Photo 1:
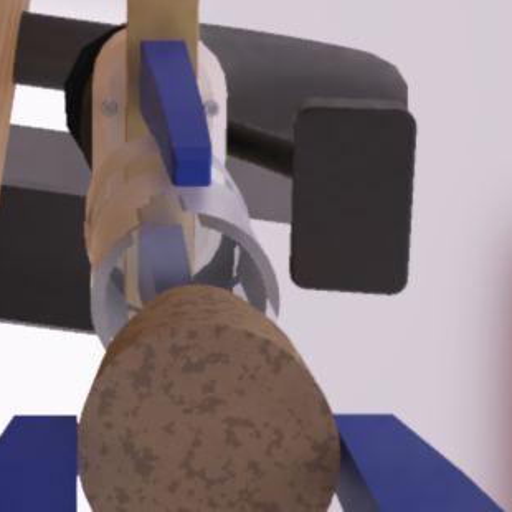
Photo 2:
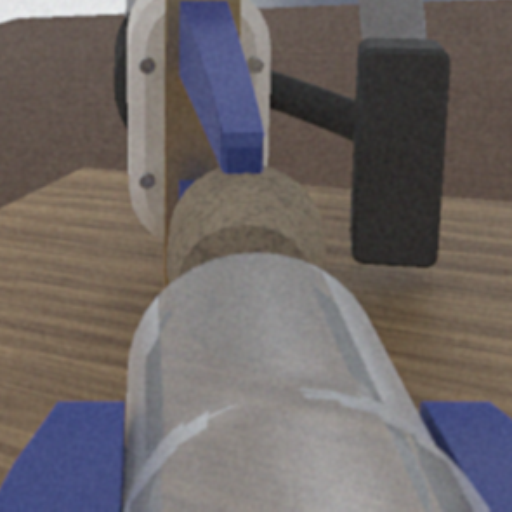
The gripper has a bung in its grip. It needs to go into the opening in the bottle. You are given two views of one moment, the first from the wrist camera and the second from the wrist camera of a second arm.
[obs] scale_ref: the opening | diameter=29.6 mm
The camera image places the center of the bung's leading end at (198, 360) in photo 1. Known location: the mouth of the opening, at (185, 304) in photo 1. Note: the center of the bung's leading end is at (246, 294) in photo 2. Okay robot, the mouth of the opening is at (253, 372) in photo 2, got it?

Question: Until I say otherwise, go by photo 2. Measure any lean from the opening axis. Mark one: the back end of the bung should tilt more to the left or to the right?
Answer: left
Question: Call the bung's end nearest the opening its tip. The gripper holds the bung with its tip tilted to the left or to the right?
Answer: The tip is tilted to the left.
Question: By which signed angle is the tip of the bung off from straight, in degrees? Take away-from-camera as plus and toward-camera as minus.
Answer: -6°
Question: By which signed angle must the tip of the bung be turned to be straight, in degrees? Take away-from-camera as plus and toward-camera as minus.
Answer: +6°
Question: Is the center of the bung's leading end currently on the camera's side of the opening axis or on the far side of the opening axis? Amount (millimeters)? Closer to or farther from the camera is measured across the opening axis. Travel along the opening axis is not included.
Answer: 1.1 mm to the far side
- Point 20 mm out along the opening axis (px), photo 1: (196, 348)
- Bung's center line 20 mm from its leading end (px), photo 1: (202, 409)
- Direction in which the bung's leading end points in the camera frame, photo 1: [0.08, -0.07, 0.99]
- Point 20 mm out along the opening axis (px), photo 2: (240, 313)
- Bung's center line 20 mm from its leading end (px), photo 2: (246, 260)
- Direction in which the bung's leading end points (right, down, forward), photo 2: [-0.10, 0.12, -0.99]
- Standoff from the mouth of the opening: 29.1 mm
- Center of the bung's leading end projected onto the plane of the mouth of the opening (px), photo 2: (267, 377)
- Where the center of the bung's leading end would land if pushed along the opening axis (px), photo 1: (181, 294)
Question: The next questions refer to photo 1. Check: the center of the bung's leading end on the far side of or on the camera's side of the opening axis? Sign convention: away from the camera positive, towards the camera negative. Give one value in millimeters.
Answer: -2.0
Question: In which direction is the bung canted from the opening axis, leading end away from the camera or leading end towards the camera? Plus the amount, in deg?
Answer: 7° away
